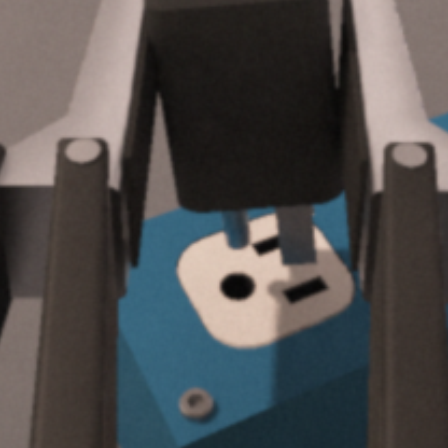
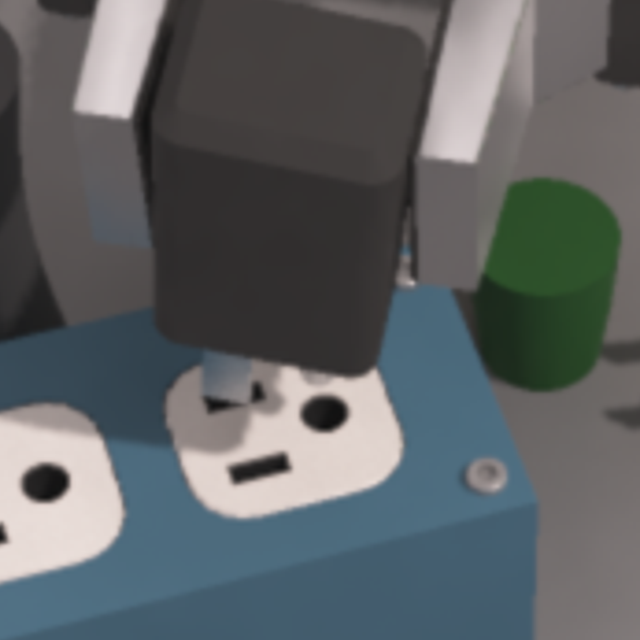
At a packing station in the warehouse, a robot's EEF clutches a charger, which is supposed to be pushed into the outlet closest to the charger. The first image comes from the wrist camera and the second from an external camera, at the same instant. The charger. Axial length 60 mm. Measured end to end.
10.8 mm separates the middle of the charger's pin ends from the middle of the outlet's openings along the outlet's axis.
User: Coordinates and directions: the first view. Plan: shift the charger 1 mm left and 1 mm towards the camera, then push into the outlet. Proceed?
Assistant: No. That move goes the wrong way. Swing the charger's top 7 degrees right and 5 degrees towards the camera, pivoting on its tip. Twist it 27 degrees counterclockwise, as seen from its top. Shift the charger 1 mm left and 1 mm away from the camera. Then guide it straight in.
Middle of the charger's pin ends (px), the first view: (270, 240)
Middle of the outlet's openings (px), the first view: (265, 275)
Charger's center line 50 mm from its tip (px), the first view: (241, 6)
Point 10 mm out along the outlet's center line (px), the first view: (266, 238)
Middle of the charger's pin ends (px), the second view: (274, 364)
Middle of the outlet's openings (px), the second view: (283, 423)
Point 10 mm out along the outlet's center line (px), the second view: (278, 376)
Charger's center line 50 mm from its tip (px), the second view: (289, 125)
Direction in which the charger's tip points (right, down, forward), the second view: [-0.13, 0.40, 0.91]
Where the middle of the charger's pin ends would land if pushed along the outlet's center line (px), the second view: (279, 415)
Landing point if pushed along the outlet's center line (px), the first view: (269, 280)
